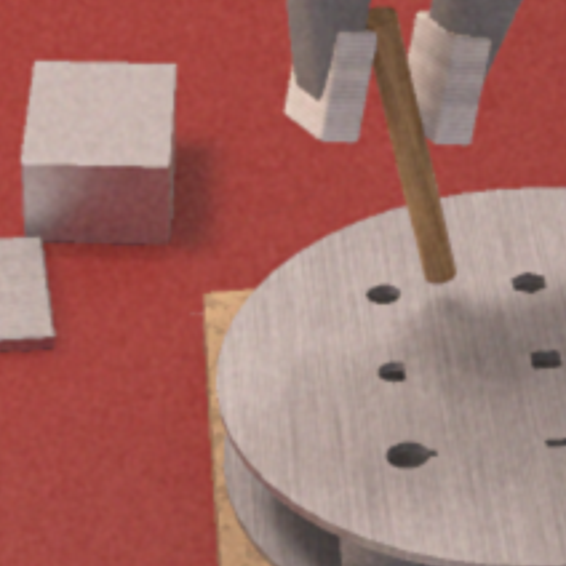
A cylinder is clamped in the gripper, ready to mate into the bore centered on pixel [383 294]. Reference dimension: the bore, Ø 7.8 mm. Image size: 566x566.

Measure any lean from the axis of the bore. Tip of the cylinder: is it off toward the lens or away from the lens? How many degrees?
Away from the lens, 4°
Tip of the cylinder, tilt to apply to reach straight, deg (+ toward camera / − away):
4°
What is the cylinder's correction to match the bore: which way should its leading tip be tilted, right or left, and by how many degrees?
Left, 9 degrees
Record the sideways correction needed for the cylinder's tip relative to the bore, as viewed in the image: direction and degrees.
Left, 9°
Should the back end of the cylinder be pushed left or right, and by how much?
Right, 9°
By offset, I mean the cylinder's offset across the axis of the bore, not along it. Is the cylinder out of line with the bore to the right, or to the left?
right
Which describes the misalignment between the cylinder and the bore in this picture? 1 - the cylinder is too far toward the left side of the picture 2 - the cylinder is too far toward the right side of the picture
2
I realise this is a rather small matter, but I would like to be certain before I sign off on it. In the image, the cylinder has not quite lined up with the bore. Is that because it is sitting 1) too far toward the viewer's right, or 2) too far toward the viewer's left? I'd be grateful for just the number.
1
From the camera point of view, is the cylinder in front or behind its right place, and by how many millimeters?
In front, 3.2 mm
